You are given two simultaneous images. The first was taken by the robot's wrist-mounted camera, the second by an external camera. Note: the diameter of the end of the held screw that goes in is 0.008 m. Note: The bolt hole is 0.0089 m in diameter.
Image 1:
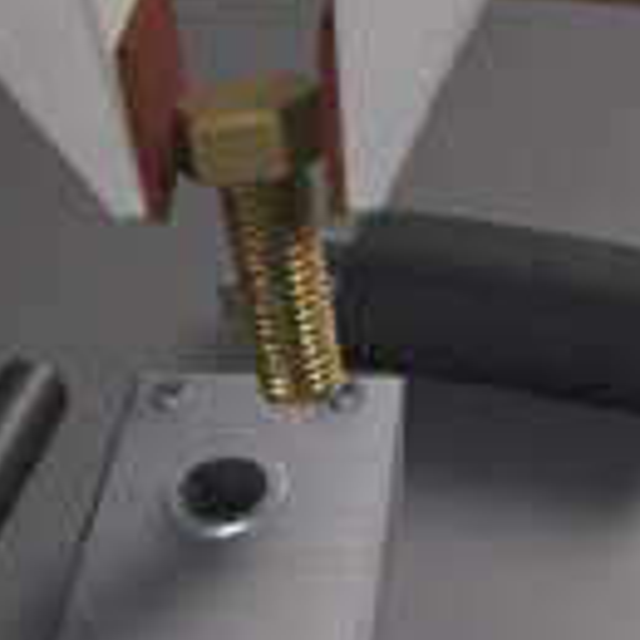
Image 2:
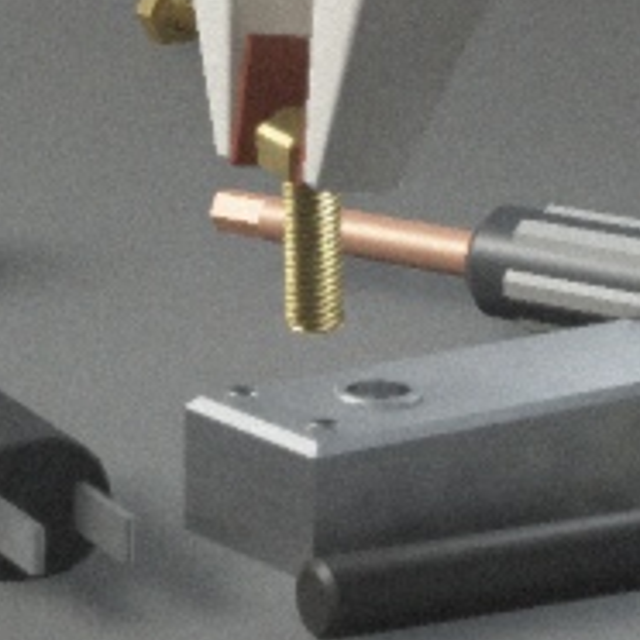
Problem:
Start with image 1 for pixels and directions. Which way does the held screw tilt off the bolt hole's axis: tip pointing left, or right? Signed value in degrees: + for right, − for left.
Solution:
5
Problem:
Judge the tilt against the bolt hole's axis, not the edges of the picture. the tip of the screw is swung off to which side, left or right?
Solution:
right
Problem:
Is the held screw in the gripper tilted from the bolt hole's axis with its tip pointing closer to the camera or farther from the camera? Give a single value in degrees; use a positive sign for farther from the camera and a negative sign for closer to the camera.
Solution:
-9
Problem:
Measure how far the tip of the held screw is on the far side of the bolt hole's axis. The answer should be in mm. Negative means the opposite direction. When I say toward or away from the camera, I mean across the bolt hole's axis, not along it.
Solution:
3
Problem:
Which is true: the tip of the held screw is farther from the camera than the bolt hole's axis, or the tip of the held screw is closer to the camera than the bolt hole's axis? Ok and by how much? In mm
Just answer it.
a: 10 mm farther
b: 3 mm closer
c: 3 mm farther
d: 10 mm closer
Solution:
c
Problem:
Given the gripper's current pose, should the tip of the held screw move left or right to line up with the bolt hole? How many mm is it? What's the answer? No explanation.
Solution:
8 mm left
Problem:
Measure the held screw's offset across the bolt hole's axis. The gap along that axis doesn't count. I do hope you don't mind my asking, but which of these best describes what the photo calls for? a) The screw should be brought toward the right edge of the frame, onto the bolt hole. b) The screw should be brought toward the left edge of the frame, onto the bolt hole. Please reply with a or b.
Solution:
b
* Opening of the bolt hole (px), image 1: [223, 486]
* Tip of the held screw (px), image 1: [301, 388]
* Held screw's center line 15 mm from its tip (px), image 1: [275, 246]
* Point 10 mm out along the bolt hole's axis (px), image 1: [211, 408]
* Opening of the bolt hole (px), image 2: [378, 389]
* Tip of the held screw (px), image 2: [315, 323]
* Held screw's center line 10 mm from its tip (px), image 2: [313, 255]
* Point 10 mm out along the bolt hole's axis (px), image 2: [379, 317]
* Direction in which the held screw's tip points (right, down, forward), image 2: [0.05, 0.93, 0.36]
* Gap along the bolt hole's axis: 8 mm
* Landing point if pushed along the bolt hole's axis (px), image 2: [314, 382]
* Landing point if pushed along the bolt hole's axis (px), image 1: [306, 452]
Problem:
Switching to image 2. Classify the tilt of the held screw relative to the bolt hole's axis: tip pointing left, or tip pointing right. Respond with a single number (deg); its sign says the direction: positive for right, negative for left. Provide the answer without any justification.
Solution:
2
